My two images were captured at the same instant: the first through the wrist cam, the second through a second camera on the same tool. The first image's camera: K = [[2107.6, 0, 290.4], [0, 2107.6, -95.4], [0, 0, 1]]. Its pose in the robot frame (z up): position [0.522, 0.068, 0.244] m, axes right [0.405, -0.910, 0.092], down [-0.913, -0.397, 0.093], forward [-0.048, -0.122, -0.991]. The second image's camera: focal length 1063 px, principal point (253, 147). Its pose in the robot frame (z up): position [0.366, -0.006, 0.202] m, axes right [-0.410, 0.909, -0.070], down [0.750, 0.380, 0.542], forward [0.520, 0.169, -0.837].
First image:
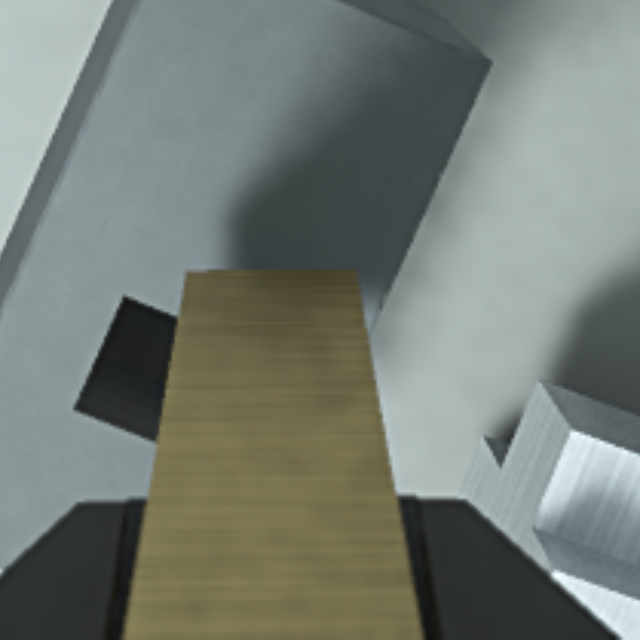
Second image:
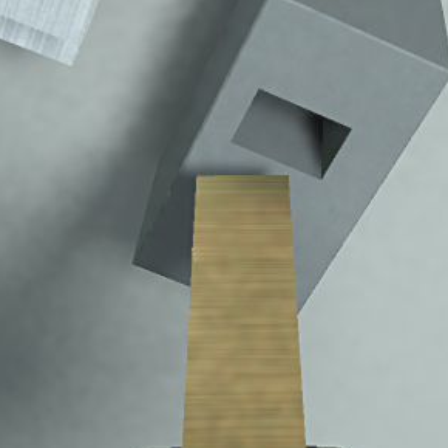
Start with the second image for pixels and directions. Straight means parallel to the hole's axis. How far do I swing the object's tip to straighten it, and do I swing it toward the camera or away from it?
2°, away from the camera
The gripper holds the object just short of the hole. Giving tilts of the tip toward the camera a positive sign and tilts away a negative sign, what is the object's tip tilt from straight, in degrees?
+2°
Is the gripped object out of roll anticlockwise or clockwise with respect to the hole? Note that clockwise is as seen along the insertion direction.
Anticlockwise
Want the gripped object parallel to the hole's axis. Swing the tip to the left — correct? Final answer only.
No
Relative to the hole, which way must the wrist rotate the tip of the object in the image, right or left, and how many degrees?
Right, 5 degrees
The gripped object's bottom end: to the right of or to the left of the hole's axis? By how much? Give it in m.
Left, 0.0075 m
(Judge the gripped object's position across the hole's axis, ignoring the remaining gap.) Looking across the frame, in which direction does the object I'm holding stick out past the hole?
To the left.
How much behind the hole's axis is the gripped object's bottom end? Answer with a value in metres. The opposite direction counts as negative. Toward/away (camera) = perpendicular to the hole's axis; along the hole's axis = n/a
0.0094
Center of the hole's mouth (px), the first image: (183, 387)
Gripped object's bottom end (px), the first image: (271, 323)
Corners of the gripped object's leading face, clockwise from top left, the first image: (186, 270), (356, 269), (356, 375), (186, 376)
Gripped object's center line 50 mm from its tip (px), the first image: (272, 497)
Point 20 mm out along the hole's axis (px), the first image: (192, 456)
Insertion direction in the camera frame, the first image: [-0.09, -0.09, 0.99]
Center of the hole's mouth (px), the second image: (290, 135)
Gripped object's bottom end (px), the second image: (242, 198)
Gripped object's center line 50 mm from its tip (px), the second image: (243, 411)
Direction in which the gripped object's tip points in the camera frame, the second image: [-0.01, -0.57, 0.82]
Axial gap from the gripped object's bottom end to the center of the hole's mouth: 0.0082 m
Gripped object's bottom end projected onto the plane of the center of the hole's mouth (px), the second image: (246, 173)
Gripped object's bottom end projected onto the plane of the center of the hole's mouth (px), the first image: (264, 299)
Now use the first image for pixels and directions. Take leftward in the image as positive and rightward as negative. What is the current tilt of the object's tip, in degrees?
-4°
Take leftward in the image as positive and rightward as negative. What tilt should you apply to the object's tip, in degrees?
4°
